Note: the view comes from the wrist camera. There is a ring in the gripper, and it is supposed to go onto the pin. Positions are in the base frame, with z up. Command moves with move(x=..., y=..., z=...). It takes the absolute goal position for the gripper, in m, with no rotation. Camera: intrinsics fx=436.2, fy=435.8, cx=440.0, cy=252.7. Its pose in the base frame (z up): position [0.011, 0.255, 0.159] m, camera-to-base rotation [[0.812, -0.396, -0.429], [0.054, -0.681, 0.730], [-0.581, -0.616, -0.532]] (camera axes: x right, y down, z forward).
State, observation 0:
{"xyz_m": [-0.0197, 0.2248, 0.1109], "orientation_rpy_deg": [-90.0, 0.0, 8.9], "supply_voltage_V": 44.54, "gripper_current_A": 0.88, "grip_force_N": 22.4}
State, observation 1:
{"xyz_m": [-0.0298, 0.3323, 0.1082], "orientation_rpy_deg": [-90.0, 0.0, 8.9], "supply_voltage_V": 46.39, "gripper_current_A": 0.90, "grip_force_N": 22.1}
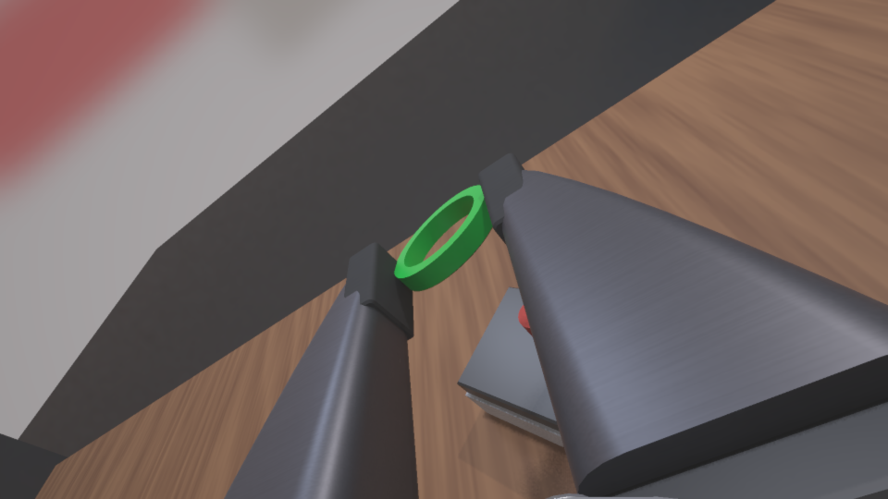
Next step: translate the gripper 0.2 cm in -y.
move(x=-0.0298, y=0.3303, z=0.1082)

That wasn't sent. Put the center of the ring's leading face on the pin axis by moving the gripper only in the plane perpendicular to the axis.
move(x=-0.0312, y=0.3450, z=0.1082)

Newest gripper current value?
0.90 A
